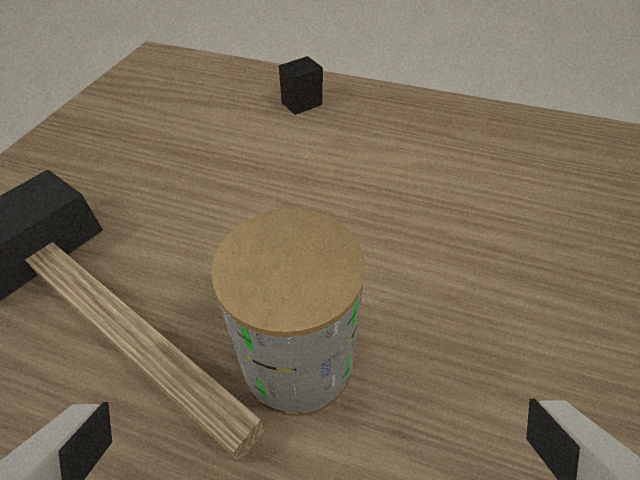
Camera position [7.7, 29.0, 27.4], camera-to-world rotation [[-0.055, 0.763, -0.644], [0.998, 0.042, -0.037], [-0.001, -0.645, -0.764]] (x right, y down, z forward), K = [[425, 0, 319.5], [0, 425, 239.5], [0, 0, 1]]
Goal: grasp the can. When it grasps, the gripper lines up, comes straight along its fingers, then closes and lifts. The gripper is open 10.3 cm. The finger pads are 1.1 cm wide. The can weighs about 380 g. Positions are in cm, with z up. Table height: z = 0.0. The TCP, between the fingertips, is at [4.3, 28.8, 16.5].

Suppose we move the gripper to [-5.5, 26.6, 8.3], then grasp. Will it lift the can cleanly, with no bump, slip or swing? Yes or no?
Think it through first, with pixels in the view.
Open fingertips: [196, 279] and [384, 278]
Their height above the table: 8.3 cm
Way in: clear.
The fingers overlap it by 4.9 cm from their tips.
Width at the pads: 7.3 cm
Once gripped, the pads press on it head-on.
Weight: about 380 g
Center of mass: [294, 319]
The pads can hold that.
Answer: Yes
